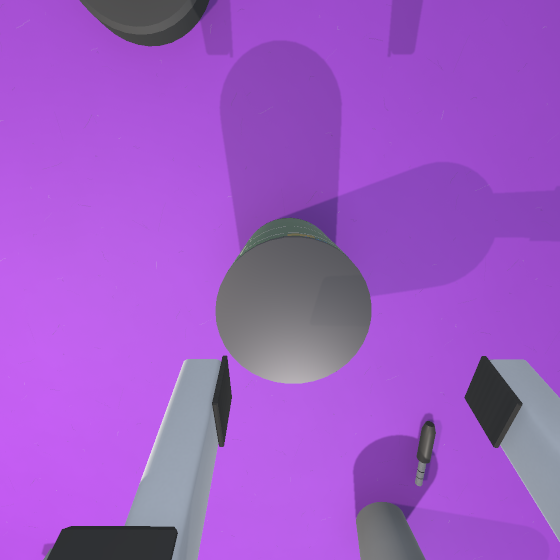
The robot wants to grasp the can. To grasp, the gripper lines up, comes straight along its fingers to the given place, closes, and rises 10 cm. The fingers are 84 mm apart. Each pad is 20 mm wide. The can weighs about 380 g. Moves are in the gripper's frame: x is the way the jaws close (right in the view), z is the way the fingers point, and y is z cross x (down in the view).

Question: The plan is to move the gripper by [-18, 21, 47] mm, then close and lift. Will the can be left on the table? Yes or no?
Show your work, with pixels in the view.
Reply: Open fingertips: [210, 334] and [376, 334]
Their height above the table: 103 mm
Way in: clear.
The fingers overlap it by 10 mm from their tips.
Width at the pads: 72 mm
Once gripped, the pads press on it about 5° from head-on.
Weight: about 380 g
Center of mass: [290, 283]
The pads can hold that.
Answer: No
